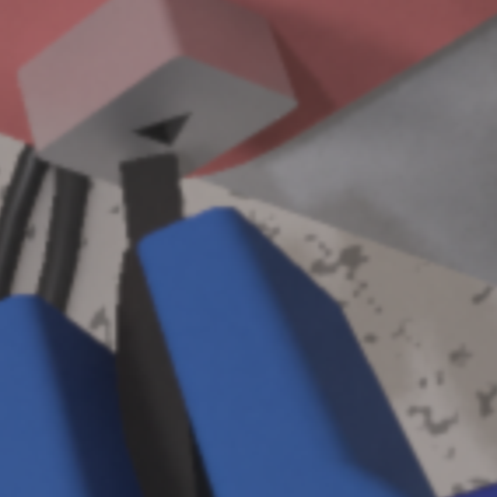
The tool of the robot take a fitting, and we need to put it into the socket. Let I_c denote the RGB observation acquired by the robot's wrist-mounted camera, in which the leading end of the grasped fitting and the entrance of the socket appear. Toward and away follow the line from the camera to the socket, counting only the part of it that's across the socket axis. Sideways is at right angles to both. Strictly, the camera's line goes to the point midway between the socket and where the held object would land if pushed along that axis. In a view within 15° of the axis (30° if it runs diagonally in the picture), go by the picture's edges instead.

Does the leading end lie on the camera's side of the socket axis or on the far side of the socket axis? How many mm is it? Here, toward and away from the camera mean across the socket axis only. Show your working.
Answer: Leading end at (150, 162), socket at (164, 130)
Gap along the axis ≈ 1.0 mm
Pushed straight in, it lands at (148, 153)
Its miss has a component of 17.7 px away from the camera
Scale that way ≈ 5.88 px/mm
Offset = 17.7 / 5.88 = 3.0 mm
=> far side, 3.0 mm
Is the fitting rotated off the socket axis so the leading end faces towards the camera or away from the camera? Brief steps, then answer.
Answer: If it were straight, the fitting would be seen about 58° from end-on
It's seen about 65° from end-on
Its rear end leans 65 - 58 = 7° away from the camera, so its leading end points towards the camera
=> towards
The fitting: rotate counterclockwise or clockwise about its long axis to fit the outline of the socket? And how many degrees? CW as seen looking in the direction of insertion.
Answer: Can't tell exactly from this view: somewhere between 17° clockwise and 12° counterclockwise. I'd look again from closer, or from another side.
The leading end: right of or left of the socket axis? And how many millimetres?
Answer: left, 1.8 mm
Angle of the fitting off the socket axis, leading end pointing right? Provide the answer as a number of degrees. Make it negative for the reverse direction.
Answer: 8
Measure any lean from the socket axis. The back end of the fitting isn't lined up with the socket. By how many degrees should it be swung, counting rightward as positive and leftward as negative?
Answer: +8°
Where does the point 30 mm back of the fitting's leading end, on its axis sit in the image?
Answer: (187, 482)
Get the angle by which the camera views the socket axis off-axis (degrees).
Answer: 58°
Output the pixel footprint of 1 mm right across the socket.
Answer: 12.4
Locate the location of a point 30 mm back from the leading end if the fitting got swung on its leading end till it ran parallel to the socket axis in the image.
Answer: (240, 462)
